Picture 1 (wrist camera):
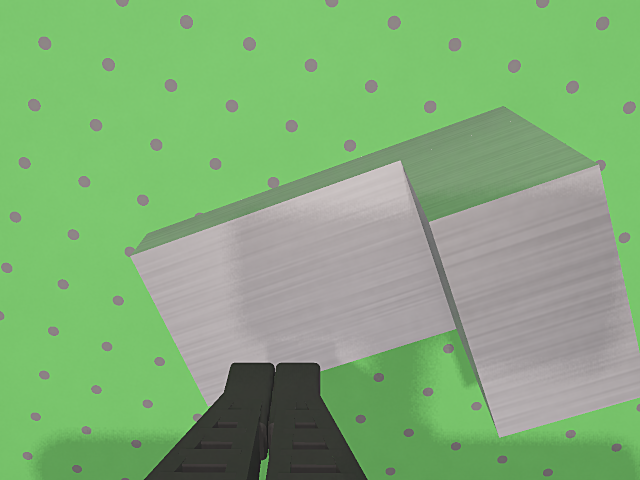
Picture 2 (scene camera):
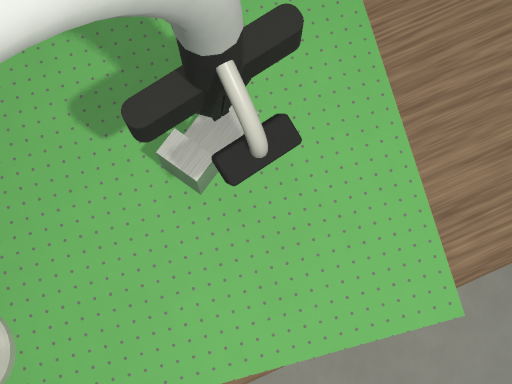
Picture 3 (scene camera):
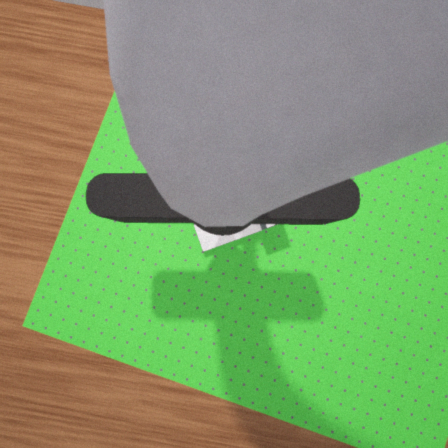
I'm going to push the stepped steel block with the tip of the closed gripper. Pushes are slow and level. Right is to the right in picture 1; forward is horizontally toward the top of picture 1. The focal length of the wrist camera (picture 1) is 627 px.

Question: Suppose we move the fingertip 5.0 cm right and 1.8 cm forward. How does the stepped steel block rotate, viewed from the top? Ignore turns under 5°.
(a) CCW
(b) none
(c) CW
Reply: b

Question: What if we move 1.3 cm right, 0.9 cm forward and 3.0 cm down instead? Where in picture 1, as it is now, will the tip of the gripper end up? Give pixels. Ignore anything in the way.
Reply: (339, 267)

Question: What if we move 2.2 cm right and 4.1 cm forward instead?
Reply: (405, 166)

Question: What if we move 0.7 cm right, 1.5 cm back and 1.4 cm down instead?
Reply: (313, 400)

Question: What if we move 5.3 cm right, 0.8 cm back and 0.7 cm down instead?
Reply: (538, 392)
